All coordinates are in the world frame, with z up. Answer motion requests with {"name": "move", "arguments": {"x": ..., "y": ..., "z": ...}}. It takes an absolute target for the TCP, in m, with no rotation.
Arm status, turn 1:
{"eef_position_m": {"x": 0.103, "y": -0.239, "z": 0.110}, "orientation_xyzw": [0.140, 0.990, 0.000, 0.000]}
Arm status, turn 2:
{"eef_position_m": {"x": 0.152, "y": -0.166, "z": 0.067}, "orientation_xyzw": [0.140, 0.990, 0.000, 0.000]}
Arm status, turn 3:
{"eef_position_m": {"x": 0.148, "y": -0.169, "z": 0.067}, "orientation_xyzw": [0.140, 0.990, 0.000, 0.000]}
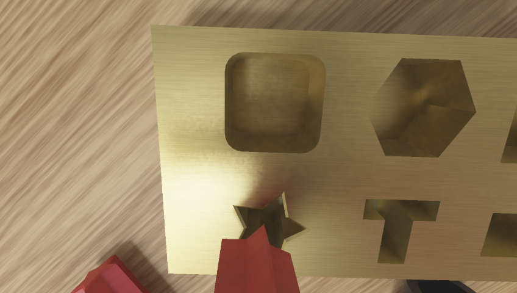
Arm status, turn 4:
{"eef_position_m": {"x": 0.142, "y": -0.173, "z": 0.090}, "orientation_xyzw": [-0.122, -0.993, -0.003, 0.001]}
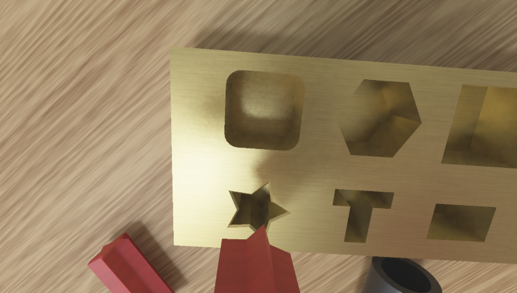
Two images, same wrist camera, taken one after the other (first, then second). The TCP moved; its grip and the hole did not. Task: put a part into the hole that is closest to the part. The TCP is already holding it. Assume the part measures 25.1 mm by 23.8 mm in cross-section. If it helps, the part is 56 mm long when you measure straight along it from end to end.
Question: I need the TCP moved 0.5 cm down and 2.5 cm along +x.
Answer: {"name": "move", "arguments": {"x": 0.167, "y": -0.173, "z": 0.085}}

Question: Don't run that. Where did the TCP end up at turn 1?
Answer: {"x": 0.103, "y": -0.239, "z": 0.110}
